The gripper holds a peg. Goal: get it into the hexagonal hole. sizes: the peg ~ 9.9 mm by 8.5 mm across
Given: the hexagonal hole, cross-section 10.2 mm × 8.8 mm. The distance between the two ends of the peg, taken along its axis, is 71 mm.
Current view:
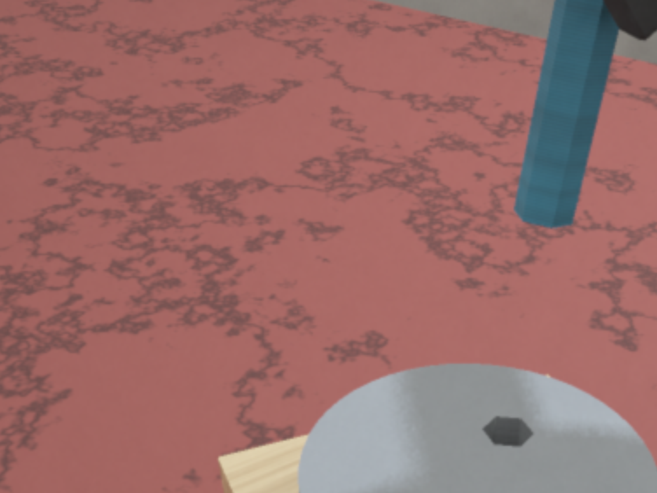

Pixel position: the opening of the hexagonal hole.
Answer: (508, 431)
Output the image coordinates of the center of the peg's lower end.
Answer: (542, 218)
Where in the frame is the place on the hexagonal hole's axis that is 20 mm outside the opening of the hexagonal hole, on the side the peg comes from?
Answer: (519, 343)
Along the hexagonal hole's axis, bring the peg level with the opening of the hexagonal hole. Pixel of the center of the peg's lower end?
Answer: (512, 429)
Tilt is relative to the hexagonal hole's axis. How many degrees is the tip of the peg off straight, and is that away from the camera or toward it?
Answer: 9°, toward the camera
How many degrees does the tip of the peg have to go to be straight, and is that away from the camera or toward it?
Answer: 9°, away from the camera
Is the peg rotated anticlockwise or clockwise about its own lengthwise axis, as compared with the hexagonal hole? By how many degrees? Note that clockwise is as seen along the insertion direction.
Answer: clockwise, 14°
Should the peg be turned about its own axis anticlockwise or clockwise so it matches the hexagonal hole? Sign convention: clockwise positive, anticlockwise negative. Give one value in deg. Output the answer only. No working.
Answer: -14
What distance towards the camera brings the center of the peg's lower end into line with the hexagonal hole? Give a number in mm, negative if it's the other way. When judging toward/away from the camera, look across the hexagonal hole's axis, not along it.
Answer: 1
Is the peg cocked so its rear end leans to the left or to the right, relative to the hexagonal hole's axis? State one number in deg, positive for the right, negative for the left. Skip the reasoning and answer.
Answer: 4
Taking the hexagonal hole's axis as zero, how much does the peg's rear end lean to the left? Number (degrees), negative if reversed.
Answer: -4
